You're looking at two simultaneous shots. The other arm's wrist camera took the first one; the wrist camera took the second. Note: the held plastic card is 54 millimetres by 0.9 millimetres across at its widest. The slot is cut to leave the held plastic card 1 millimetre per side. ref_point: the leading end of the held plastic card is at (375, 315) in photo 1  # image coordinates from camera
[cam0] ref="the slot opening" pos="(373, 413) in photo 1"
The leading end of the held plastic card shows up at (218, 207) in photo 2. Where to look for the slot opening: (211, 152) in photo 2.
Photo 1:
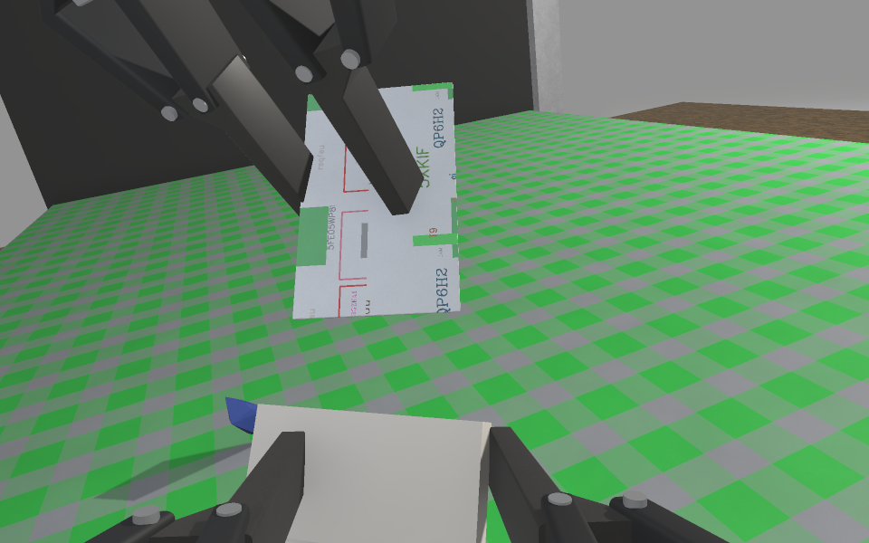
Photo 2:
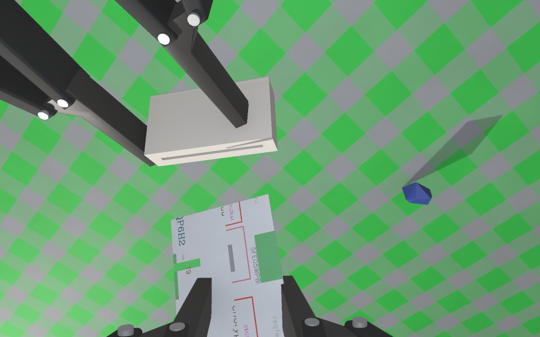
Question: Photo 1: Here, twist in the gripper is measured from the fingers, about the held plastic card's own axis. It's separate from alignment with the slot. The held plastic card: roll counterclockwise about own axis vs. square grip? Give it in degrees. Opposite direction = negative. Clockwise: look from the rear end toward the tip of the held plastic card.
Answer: 23
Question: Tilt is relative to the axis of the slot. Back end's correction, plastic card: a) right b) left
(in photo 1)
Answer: a
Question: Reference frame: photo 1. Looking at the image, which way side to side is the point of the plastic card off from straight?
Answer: Right
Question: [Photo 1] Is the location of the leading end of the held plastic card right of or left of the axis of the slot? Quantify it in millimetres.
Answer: Left, 2.6 mm
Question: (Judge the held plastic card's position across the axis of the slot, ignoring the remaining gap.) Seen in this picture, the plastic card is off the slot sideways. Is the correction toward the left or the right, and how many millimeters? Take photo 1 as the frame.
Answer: Toward the right, 2.6 mm
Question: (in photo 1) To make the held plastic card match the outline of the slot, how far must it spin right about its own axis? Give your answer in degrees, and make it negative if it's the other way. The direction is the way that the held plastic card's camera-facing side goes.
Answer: -8
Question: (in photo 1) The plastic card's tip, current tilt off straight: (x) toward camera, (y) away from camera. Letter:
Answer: x
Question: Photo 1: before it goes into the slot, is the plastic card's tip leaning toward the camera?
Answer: yes
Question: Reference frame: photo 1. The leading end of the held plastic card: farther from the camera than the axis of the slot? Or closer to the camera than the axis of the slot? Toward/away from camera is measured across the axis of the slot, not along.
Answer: Farther
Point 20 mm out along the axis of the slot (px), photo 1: (380, 346)
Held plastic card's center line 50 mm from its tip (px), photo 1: (377, 175)
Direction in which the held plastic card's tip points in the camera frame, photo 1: [0.02, 0.94, -0.33]
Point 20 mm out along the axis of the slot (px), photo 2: (210, 188)
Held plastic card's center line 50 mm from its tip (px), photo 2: (230, 314)
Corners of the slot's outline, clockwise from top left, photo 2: (161, 158), (262, 144), (263, 147), (163, 160)
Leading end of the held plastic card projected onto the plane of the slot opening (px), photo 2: (218, 153)
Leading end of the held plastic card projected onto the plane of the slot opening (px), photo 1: (365, 412)
